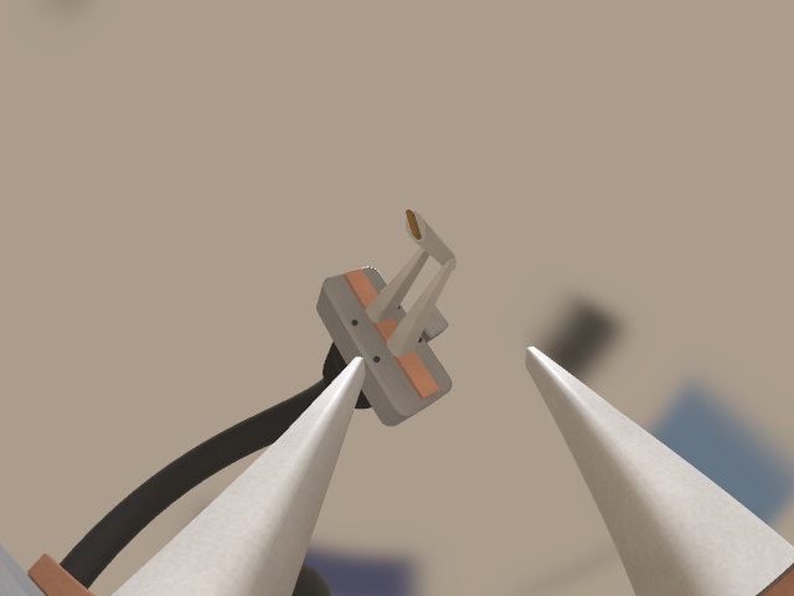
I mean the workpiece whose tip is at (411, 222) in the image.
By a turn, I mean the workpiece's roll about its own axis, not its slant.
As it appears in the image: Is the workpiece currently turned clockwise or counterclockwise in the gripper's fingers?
Clockwise
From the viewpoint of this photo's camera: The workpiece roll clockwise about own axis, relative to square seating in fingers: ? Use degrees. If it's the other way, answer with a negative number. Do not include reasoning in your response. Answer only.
19.1
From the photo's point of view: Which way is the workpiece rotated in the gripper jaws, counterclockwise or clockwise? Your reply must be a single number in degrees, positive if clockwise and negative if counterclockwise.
19.1
